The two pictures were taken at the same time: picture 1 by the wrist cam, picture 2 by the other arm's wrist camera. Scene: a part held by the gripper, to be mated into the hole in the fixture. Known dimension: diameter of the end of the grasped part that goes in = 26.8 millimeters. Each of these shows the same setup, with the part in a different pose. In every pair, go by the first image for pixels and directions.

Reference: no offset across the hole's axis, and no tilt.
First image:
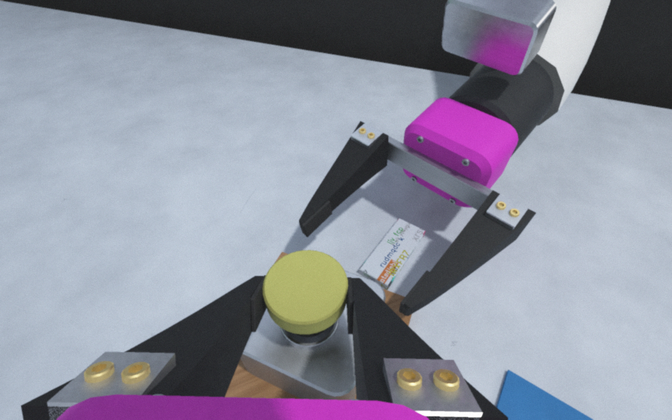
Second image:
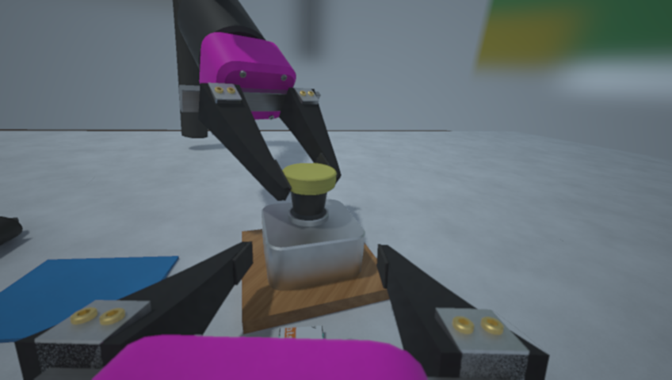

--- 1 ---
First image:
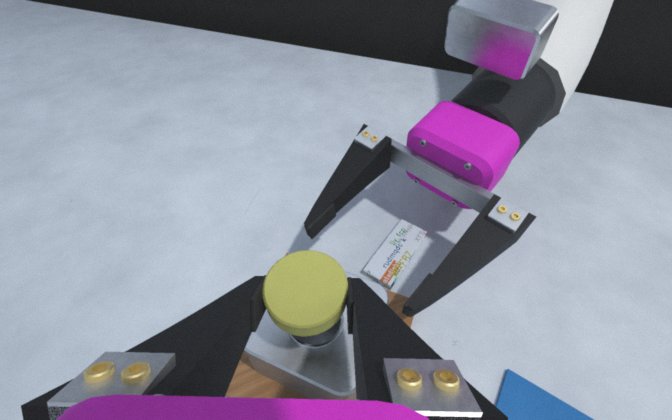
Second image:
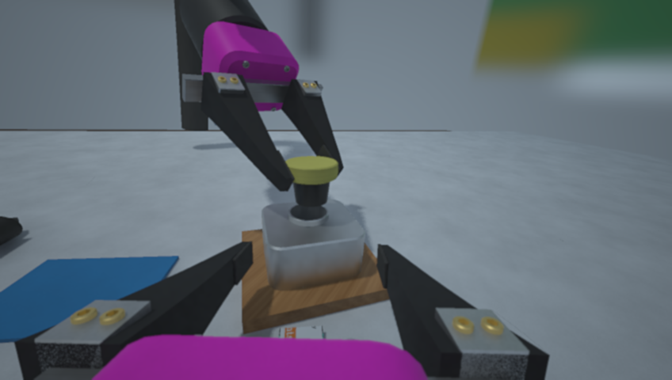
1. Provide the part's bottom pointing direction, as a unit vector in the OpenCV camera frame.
[-0.01, 0.65, 0.76]

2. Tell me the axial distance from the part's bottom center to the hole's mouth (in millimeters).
7.8 mm

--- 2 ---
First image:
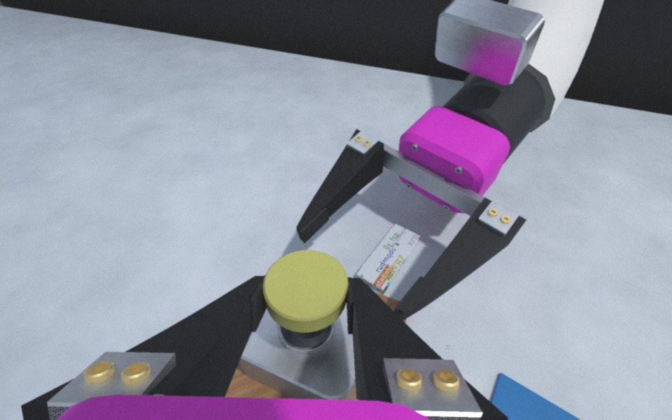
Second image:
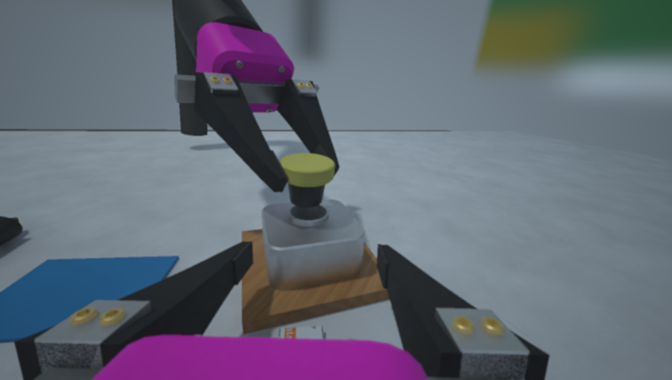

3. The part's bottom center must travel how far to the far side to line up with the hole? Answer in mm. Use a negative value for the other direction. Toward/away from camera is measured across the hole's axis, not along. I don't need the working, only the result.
1.5

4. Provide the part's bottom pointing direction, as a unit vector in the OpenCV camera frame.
[-0.03, 0.74, 0.67]

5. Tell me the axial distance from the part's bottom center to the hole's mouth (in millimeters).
9.2 mm

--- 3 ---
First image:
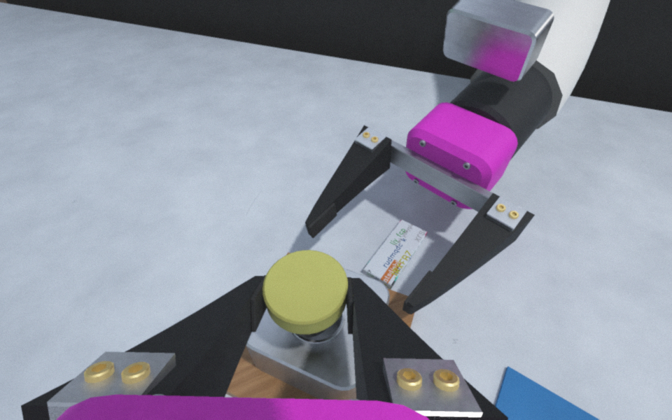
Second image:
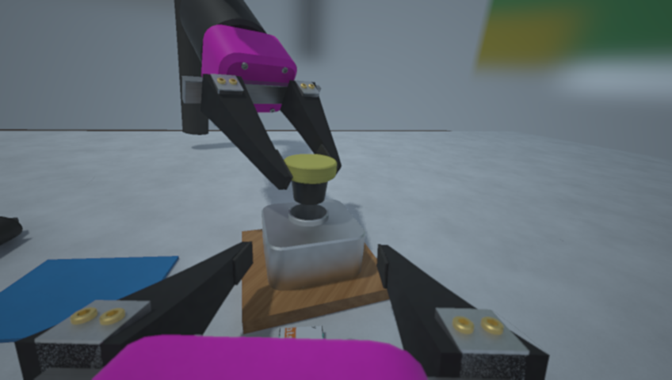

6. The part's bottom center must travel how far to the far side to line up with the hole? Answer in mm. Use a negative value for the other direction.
3.4

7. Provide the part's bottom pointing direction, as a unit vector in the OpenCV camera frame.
[0.00, 0.70, 0.71]

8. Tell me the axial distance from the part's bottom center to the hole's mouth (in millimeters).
8.2 mm

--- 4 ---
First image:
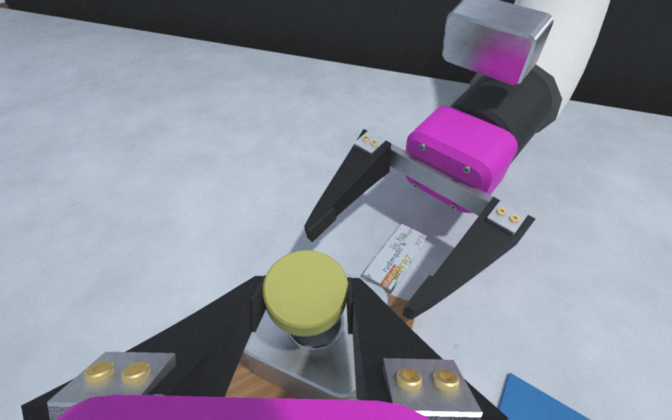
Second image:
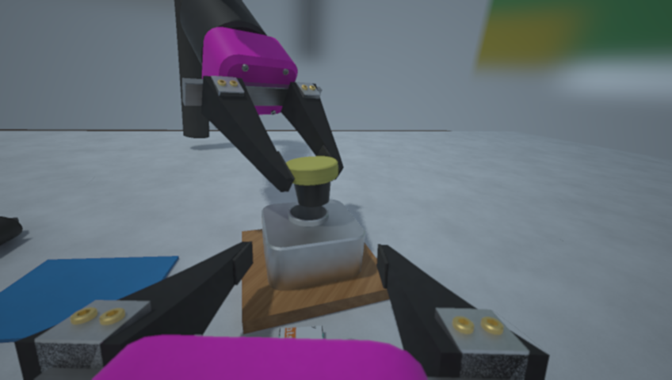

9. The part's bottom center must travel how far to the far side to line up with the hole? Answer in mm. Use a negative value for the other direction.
-1.0

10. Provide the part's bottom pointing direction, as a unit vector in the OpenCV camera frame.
[-0.06, 0.64, 0.76]

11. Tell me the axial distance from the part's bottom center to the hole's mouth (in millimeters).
7.5 mm

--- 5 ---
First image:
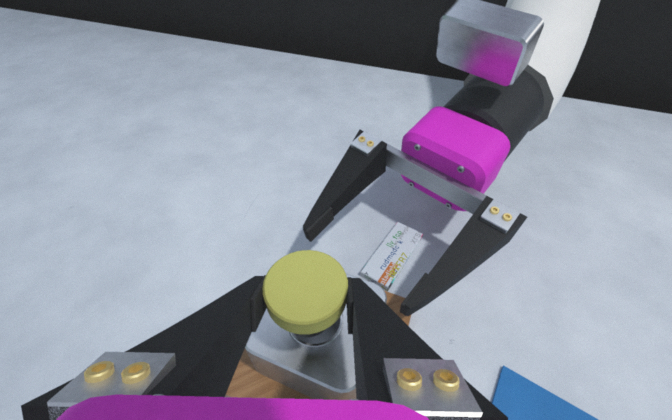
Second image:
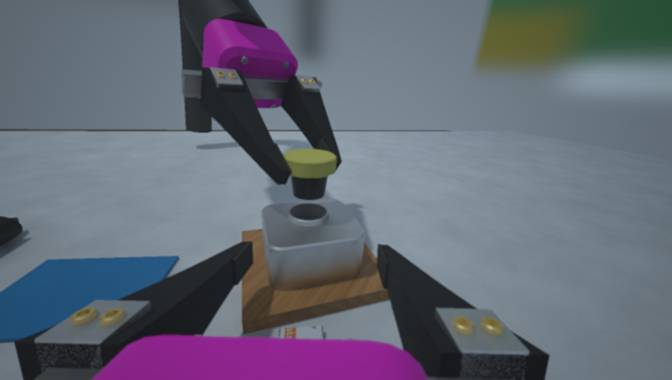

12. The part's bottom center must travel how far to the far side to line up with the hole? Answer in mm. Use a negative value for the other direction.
3.4

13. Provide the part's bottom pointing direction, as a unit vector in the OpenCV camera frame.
[-0.01, 0.70, 0.71]

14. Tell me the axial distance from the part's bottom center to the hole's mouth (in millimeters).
12.1 mm
